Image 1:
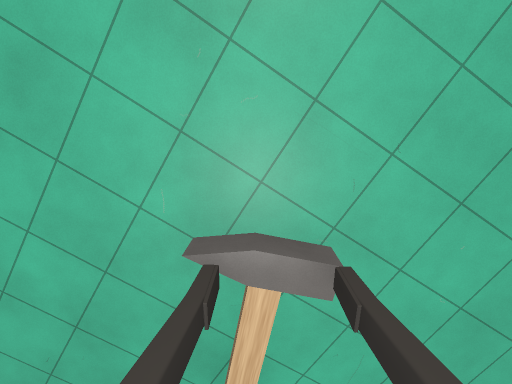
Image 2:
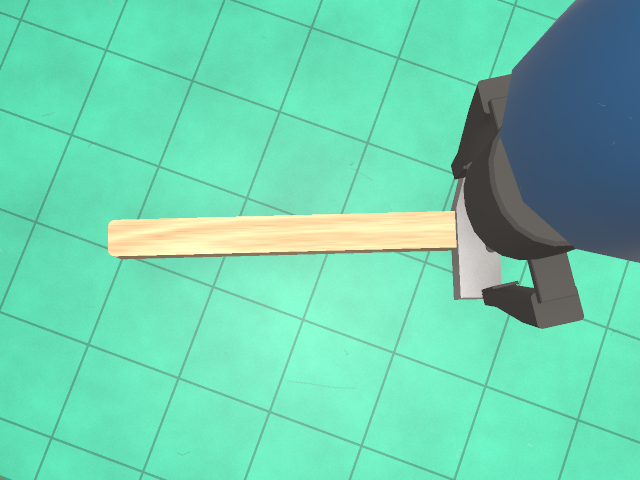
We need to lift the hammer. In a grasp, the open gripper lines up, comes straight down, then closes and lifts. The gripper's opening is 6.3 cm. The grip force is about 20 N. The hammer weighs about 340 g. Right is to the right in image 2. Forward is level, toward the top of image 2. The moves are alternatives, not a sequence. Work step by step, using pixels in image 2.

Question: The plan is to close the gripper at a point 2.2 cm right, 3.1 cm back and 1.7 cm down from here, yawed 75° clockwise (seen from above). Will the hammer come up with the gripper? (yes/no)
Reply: Open fingertips: (464, 314) and (561, 264)
Their height above the table: 1.0 cm
Way in: clear.
The fingers overlap it by 1.3 cm from their tips.
They meet a corner or a slope.
That's too steep for friction to hold.
Answer: no

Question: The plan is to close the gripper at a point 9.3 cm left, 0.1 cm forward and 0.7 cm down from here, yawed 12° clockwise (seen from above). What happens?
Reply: Open fingertips: (312, 287) and (313, 176)
Their height above the table: 2.0 cm
Way in: clear.
Between the pads: nothing. They close 0.2 cm short of it.
Answer: The fingers miss it, and close on air.

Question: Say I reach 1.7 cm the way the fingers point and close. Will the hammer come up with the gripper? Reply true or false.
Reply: Open fingertips: (461, 183) and (486, 289)
Their height above the table: 1.0 cm
Way in: a finger hits the hammer at (463, 178).
Answer: false
